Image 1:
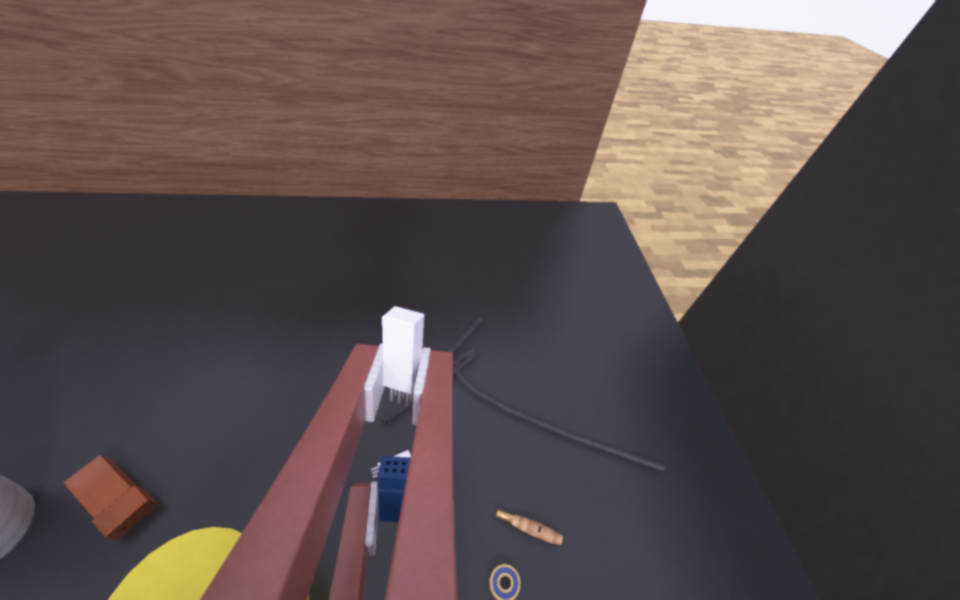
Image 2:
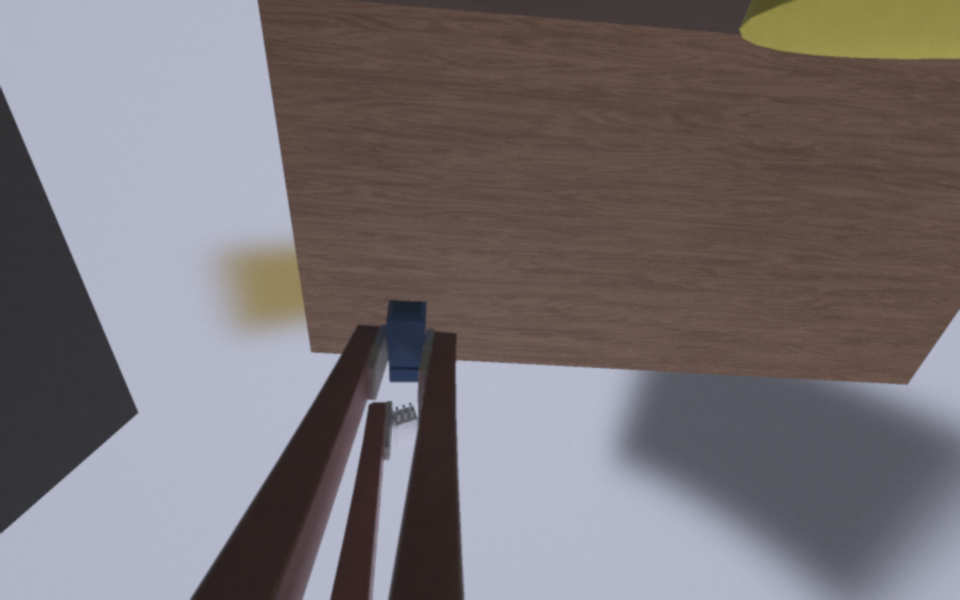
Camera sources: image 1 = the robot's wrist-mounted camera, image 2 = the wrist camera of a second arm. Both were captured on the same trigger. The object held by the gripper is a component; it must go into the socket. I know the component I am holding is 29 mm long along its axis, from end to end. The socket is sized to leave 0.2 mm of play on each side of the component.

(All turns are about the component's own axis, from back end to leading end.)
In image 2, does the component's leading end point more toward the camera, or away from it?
toward
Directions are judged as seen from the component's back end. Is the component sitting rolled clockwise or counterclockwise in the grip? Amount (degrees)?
17.8° clockwise
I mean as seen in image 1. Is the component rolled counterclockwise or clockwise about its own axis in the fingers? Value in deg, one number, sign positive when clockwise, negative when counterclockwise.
17.8
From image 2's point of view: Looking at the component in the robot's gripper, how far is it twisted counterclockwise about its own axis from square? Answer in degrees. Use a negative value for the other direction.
17.8
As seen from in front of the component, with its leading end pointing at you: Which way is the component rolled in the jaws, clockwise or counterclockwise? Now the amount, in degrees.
17.8° counterclockwise
